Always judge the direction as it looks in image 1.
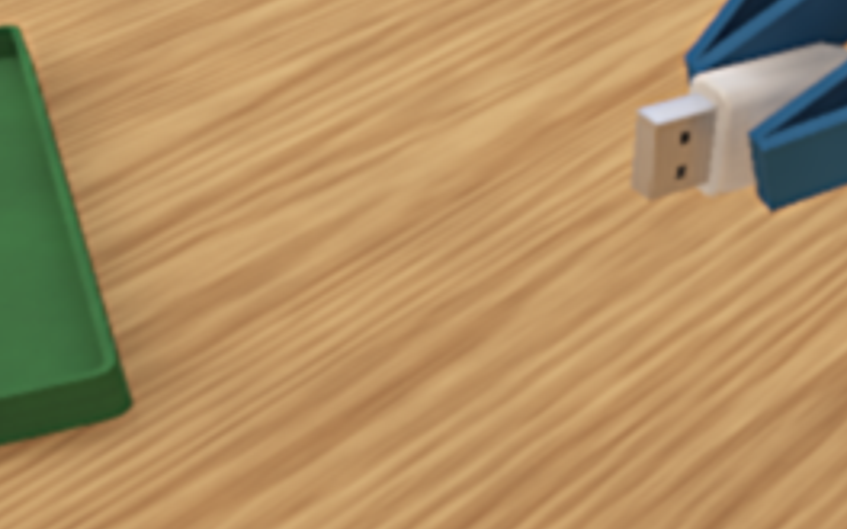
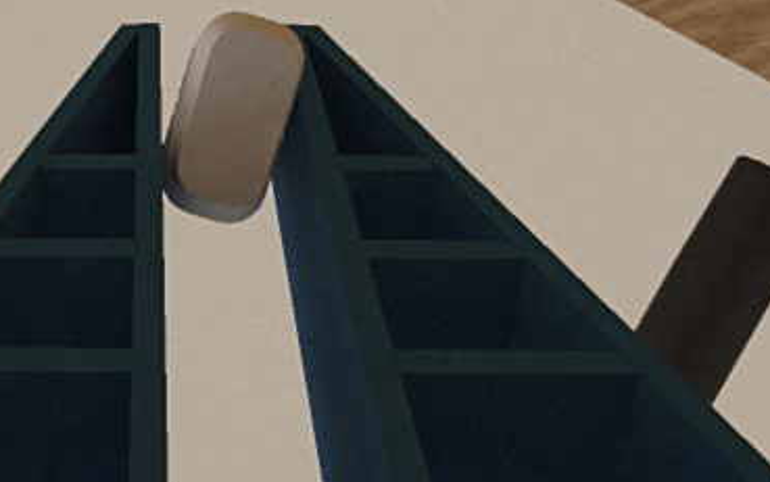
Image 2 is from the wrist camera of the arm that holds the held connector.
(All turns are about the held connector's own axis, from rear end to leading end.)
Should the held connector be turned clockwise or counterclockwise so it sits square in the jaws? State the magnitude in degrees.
Clockwise, 17 deg
